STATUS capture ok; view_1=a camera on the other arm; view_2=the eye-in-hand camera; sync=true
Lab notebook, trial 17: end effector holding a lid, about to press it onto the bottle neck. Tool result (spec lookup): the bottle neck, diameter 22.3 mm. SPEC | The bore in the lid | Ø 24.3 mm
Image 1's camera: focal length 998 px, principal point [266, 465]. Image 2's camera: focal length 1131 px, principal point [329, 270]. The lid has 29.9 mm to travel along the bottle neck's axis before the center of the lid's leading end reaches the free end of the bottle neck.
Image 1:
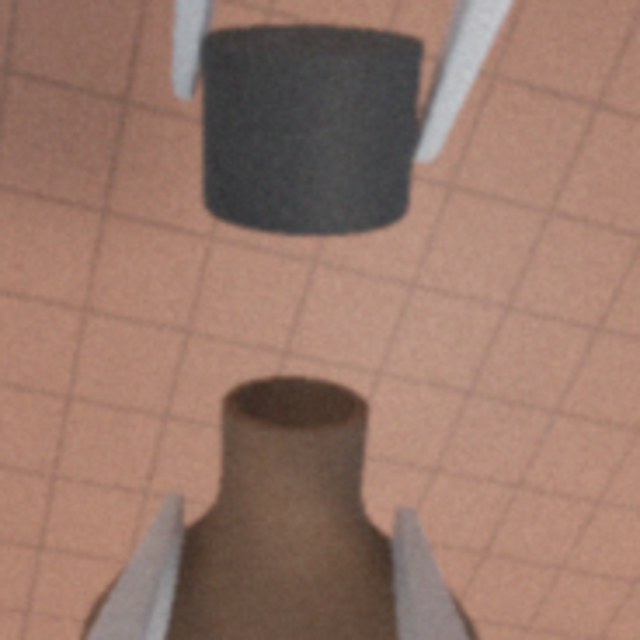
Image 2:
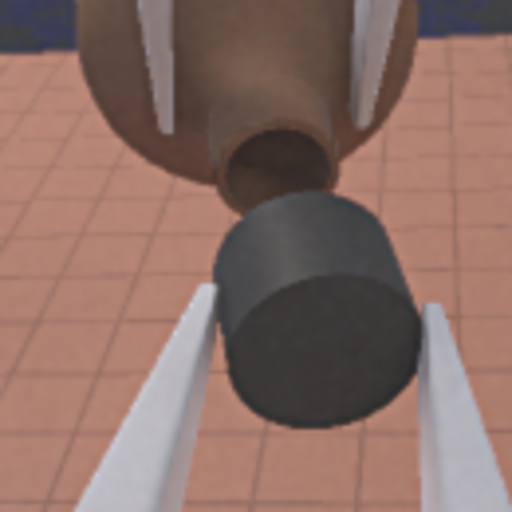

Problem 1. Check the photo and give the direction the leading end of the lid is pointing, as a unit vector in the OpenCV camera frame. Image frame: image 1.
[-0.02, 0.86, 0.51]
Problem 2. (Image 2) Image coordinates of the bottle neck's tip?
[278, 173]
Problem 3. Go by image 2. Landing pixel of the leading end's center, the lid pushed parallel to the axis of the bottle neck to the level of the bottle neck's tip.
[279, 157]
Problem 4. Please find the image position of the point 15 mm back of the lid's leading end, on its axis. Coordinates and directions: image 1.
[310, 87]
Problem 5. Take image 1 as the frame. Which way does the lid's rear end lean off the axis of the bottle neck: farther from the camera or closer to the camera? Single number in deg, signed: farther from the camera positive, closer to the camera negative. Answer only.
-4.1
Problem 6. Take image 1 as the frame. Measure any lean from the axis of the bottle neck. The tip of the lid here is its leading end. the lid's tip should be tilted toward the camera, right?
yes
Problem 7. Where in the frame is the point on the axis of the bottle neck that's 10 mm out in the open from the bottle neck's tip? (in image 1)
[299, 338]
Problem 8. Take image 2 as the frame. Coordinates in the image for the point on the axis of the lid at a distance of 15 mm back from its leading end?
[320, 330]
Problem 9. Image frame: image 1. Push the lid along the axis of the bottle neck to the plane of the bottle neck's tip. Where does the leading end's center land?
[294, 410]
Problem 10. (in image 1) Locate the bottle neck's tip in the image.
[295, 401]
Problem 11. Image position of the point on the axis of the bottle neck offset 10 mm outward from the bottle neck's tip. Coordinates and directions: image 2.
[285, 207]
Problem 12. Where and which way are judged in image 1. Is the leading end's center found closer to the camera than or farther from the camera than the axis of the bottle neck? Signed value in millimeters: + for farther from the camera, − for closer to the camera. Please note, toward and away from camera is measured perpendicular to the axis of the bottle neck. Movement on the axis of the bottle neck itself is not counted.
-3.3
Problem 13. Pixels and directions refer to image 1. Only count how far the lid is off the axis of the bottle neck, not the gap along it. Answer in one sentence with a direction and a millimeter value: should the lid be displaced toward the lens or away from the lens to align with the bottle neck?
It should be displaced 3.3 mm away from the lens.
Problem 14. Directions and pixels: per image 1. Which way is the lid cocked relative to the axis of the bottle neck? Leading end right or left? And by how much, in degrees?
1.0° right
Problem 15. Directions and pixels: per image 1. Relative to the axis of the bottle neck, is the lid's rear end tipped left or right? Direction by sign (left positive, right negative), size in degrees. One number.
1.0
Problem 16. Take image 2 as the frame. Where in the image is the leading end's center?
[303, 268]
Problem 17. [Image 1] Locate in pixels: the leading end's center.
[305, 205]
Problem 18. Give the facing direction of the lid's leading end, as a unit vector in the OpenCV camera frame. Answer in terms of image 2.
[-0.17, -0.58, 0.80]
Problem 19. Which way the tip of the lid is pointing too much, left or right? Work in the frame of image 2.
It points too much to the left.
